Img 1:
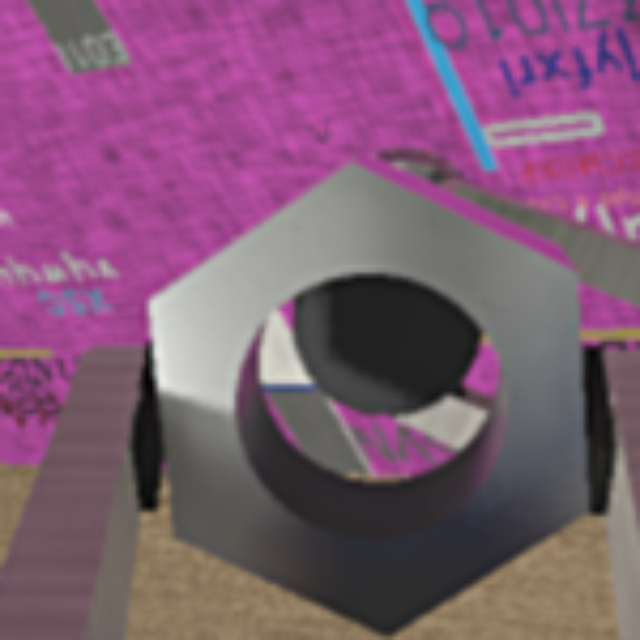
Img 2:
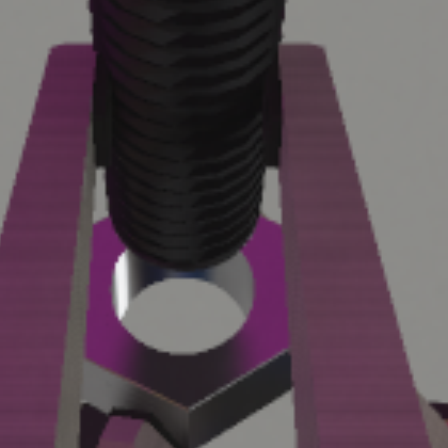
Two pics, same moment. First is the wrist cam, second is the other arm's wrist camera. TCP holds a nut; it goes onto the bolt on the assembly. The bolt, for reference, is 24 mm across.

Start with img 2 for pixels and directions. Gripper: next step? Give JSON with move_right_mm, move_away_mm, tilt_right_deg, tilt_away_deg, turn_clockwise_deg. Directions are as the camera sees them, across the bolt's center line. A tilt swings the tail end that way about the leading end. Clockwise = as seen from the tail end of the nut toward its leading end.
{"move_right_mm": 0.2, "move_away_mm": -0.3, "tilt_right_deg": 0, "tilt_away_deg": 0, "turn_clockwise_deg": 0}
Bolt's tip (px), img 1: (388, 325)
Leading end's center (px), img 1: (379, 364)
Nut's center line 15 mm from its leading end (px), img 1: (373, 395)
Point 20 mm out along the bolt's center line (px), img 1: (383, 355)
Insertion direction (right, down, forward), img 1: [0.03, -0.19, 0.98]
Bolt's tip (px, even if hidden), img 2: (184, 206)
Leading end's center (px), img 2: (182, 286)
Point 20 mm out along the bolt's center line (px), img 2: (183, 268)
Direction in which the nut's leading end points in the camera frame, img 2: [0.00, -0.60, -0.80]
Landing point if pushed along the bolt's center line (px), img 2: (183, 205)
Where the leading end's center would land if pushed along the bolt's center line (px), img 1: (386, 323)
